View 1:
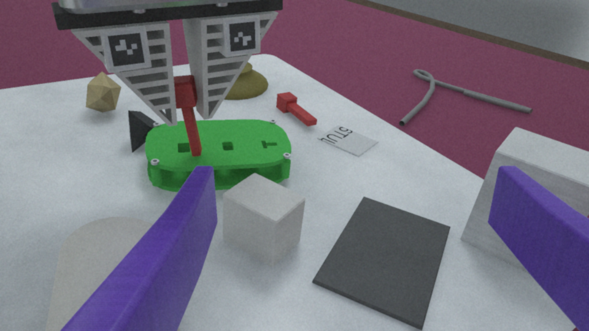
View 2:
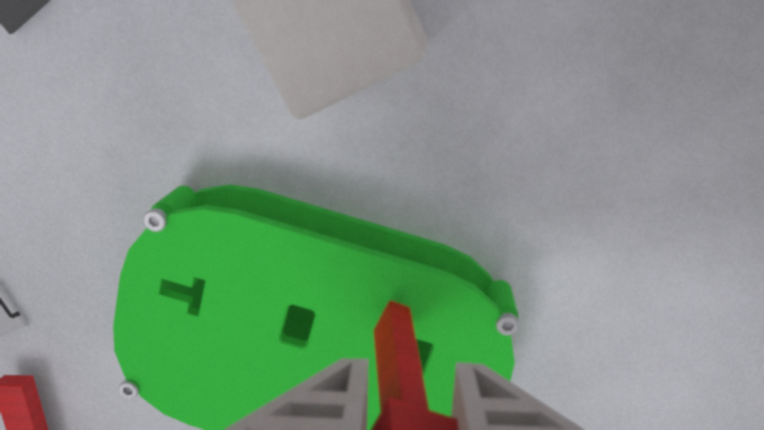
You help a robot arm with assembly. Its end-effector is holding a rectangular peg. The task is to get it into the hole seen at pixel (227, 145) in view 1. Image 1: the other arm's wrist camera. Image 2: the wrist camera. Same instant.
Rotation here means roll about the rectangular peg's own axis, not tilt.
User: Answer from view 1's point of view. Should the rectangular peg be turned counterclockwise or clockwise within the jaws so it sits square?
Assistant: counterclockwise

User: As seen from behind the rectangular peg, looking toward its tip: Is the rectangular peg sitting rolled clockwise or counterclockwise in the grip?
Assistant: clockwise
